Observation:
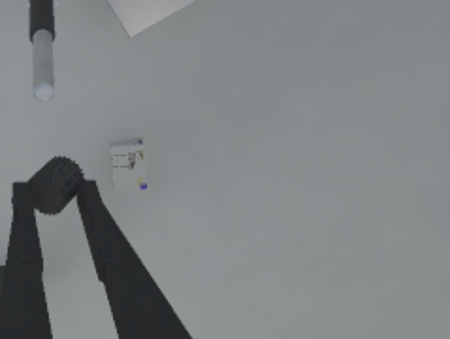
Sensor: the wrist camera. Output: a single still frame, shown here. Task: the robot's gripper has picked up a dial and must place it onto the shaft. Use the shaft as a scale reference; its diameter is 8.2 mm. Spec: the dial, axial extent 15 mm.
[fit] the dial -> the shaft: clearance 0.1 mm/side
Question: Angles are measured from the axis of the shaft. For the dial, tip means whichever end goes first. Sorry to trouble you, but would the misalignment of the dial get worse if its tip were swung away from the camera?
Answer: Yes
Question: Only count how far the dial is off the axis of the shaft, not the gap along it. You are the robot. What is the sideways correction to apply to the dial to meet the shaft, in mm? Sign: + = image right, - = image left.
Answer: -6.3 mm
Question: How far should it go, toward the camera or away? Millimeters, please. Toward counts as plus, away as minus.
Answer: +10.7 mm
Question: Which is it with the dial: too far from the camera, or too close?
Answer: Too far from the camera, 10.7 mm.
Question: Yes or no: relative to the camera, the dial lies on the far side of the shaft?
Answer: Yes
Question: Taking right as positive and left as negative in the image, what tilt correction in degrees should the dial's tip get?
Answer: -31°
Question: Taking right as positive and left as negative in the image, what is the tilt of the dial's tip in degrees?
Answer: 31°
